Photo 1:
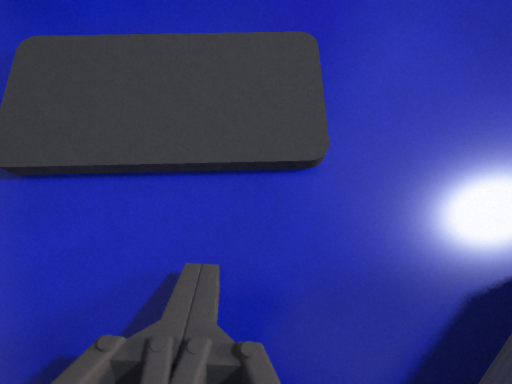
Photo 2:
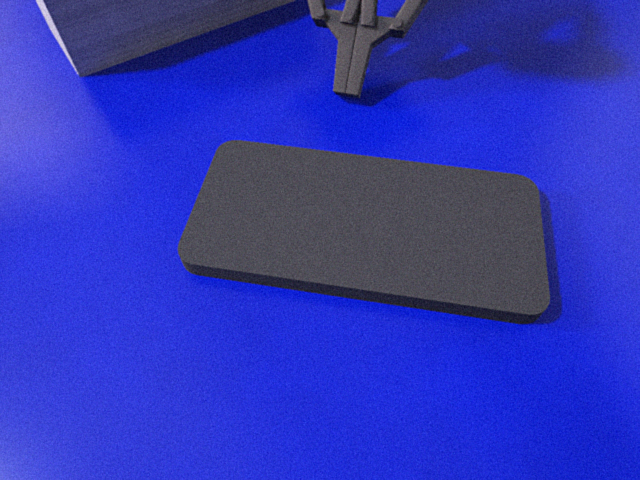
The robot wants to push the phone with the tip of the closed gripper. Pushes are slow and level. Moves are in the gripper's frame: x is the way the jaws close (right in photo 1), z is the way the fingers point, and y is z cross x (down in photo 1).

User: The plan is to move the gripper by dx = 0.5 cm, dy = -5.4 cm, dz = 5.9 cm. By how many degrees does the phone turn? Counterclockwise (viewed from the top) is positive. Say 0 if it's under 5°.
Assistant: 22

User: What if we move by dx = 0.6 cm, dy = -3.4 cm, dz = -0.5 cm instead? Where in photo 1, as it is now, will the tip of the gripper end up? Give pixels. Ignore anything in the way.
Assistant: (212, 209)
